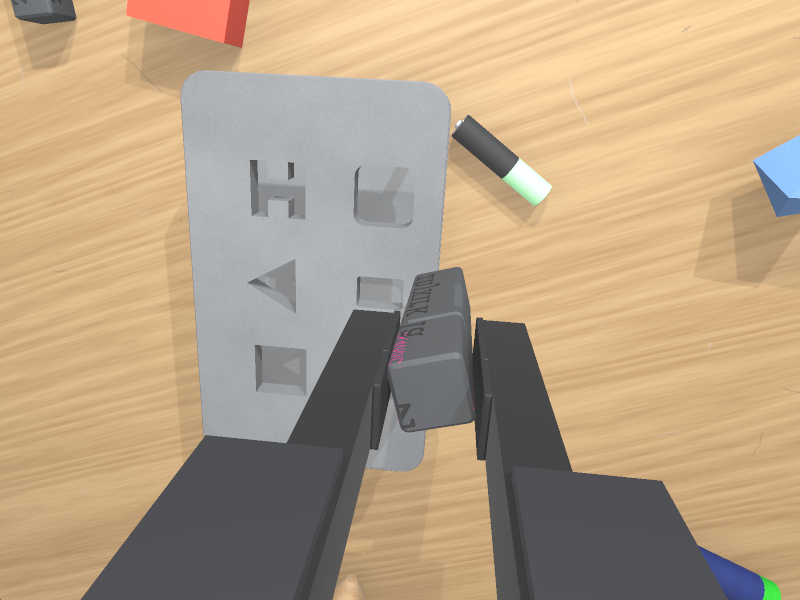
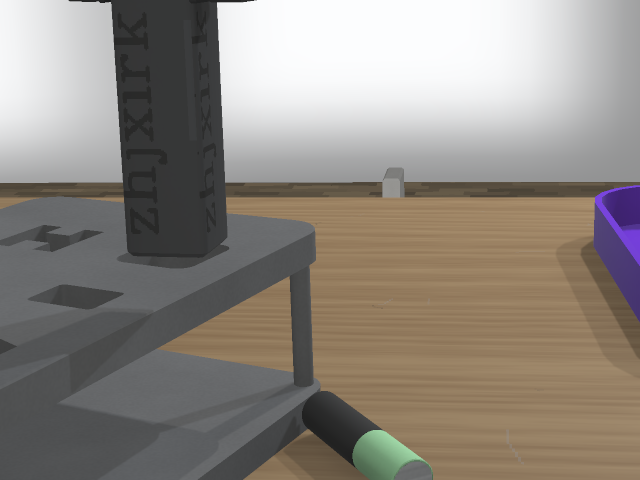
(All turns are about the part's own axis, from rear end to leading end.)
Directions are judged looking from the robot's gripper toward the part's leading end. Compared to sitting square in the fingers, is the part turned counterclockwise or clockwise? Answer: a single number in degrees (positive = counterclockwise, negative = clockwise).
16
